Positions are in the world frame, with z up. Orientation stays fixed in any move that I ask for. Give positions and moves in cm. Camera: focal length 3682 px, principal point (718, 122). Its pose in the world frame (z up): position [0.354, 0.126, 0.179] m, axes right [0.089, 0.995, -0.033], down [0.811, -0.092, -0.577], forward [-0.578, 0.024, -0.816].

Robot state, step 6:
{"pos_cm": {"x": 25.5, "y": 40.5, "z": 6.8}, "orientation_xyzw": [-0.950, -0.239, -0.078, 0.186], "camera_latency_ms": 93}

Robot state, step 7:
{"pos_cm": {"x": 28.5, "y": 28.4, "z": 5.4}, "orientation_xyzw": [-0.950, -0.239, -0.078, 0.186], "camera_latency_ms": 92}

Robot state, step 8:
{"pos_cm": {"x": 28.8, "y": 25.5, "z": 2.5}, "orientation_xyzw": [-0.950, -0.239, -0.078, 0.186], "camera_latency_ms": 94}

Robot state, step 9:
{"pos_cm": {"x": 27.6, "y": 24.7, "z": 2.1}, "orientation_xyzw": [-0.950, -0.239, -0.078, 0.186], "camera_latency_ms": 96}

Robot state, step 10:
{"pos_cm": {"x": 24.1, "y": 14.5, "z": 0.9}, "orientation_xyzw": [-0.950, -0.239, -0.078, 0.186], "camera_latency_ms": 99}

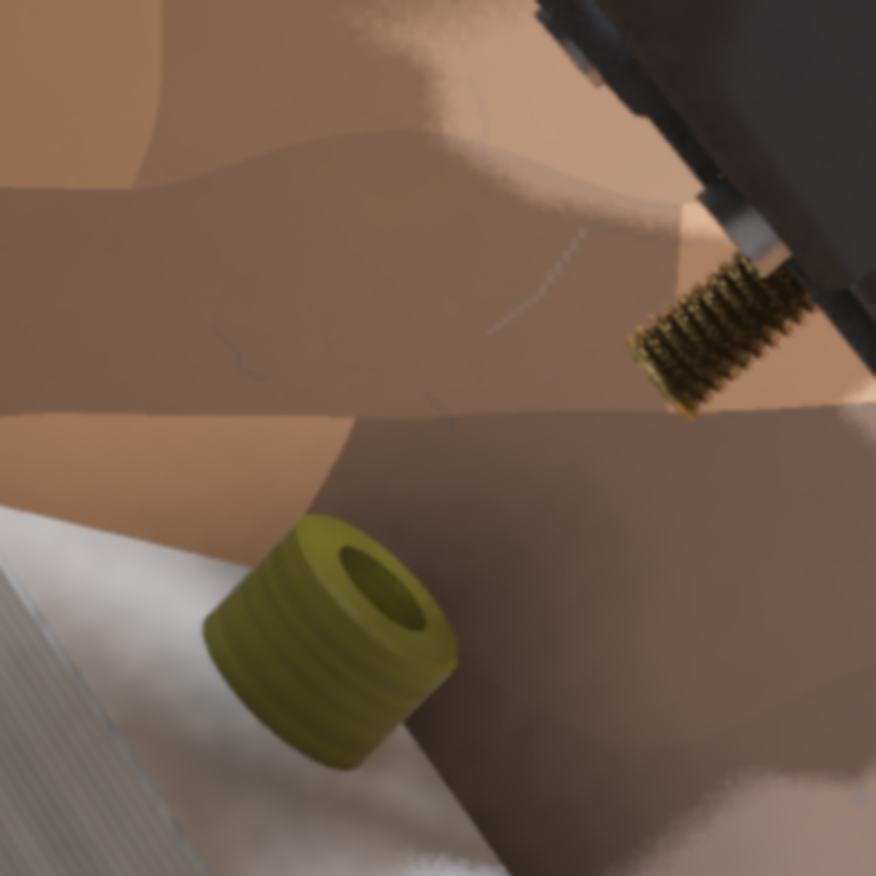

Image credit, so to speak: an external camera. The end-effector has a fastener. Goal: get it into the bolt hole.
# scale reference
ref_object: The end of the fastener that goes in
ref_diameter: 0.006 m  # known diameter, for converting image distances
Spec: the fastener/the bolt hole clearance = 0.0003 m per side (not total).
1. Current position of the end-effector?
{"x": 24.1, "y": 14.5, "z": 0.9}
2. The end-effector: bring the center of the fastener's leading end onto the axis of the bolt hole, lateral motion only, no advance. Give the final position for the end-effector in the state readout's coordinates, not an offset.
{"x": 23.7, "y": 14.4, "z": 0.8}
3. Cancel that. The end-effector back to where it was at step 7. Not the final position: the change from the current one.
{"x": 4.4, "y": 13.9, "z": 4.5}
